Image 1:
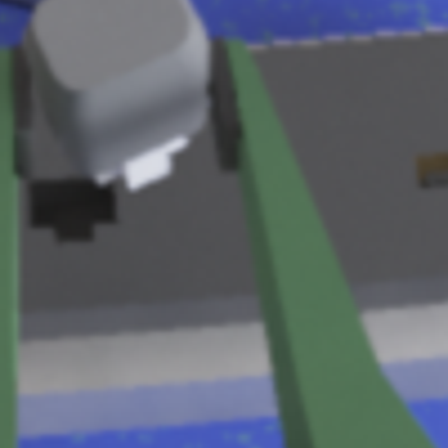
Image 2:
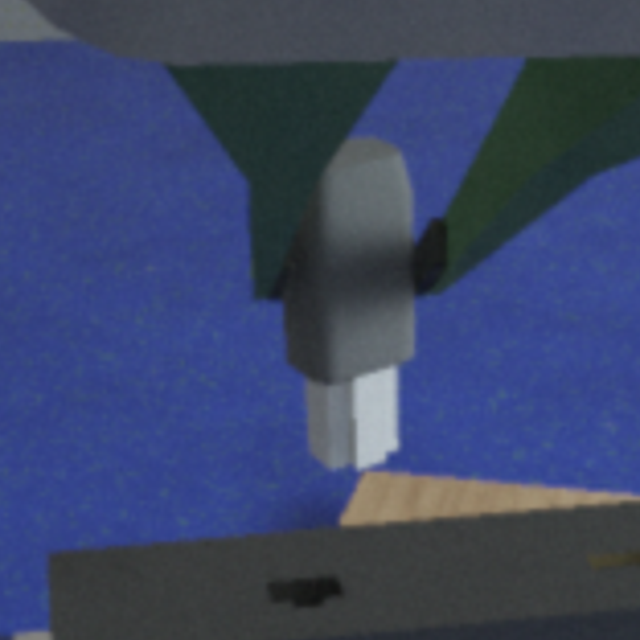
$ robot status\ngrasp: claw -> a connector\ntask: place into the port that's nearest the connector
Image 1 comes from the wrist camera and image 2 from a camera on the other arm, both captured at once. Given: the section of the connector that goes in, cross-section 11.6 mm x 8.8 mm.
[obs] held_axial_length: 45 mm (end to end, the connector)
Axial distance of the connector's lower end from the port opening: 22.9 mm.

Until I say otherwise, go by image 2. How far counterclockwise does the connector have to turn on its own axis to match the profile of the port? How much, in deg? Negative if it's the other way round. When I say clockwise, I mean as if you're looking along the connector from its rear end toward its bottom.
-20

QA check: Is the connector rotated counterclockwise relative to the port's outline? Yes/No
Yes
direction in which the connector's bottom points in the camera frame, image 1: [0.09, 0.41, 0.91]
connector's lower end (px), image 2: (353, 452)

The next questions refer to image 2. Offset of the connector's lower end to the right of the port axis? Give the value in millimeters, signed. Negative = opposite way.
7.5

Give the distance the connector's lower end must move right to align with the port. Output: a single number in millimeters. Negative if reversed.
-7.5
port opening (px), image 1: (71, 201)
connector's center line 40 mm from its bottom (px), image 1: (113, 38)
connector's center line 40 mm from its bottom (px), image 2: (343, 188)
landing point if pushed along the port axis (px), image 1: (128, 191)

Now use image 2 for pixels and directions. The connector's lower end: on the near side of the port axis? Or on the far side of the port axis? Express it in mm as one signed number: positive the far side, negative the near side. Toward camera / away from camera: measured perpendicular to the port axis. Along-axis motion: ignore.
2.2

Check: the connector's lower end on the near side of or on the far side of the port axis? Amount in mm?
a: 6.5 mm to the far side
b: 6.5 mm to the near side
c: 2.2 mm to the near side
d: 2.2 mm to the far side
d
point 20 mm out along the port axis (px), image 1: (68, 159)
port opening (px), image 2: (304, 589)
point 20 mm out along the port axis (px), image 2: (304, 475)
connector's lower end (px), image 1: (130, 141)

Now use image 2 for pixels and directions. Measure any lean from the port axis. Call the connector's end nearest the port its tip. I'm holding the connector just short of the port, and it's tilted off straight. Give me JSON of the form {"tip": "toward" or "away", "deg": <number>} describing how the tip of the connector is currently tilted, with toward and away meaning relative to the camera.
{"tip": "away", "deg": 3}

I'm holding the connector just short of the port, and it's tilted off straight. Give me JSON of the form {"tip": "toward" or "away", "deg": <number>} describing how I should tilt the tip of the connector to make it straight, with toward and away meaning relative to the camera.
{"tip": "toward", "deg": 3}
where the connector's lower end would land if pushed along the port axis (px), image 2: (351, 582)

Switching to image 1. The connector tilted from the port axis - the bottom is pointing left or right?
right
